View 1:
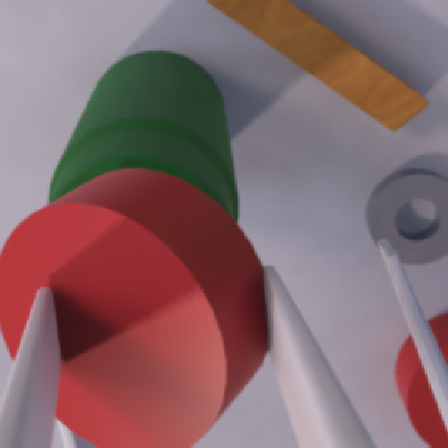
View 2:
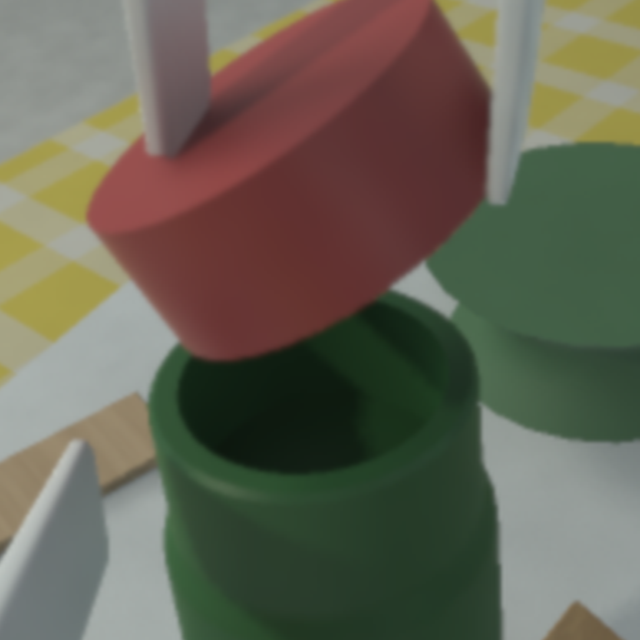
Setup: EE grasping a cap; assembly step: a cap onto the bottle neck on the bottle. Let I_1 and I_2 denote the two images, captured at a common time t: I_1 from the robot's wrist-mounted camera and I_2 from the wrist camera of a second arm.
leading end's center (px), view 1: (156, 287)
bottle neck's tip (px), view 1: (136, 250)
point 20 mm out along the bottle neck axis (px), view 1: (130, 291)
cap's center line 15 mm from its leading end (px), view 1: (114, 322)
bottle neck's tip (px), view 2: (312, 376)
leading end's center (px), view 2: (341, 222)
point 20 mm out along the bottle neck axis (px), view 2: (296, 252)
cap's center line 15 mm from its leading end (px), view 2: (274, 126)
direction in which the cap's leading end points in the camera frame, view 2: [0.53, 0.78, 0.33]
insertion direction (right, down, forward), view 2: [0.08, 0.86, 0.51]
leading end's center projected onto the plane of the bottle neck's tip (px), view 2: (357, 370)
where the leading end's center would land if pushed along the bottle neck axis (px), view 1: (161, 239)

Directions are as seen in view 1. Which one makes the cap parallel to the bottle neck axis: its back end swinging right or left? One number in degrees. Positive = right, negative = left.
28

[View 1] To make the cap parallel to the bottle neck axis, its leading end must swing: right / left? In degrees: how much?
left, 28 deg

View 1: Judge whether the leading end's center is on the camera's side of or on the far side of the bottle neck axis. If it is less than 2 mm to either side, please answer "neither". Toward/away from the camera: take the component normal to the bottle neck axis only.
camera's side

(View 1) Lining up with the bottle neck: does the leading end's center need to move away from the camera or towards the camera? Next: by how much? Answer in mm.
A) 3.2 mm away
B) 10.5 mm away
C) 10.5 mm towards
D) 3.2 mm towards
A

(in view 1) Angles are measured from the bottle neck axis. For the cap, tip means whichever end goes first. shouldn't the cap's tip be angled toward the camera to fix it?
no

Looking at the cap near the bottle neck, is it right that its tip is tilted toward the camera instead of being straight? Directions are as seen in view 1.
Yes

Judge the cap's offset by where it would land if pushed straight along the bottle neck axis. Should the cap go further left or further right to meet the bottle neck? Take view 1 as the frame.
left

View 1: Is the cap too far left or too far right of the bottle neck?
right

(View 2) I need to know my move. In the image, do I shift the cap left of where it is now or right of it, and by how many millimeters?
Left of it, 6.0 mm

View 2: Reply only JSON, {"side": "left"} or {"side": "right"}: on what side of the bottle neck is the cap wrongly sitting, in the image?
{"side": "right"}
